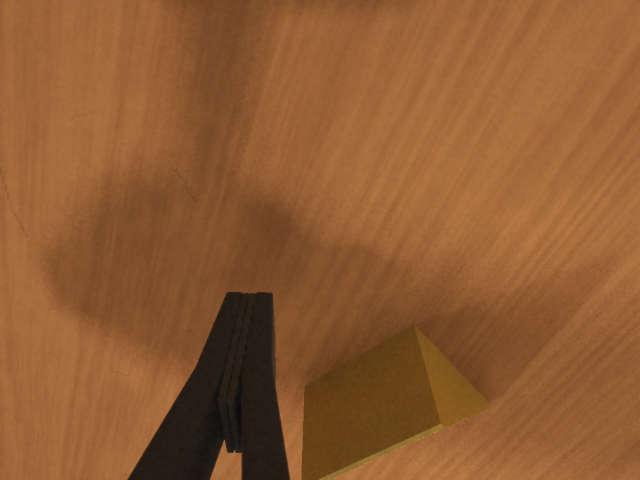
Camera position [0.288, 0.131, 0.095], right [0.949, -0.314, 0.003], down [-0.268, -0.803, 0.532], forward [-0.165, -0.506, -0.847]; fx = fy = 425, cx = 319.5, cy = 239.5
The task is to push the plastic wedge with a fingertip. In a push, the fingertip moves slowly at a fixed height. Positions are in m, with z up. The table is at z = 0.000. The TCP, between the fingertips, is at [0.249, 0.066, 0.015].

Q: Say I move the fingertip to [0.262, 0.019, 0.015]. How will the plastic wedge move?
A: It slides, and turns counterclockwise by about 20° (seen from above).

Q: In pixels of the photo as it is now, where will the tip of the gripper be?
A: [355, 418]
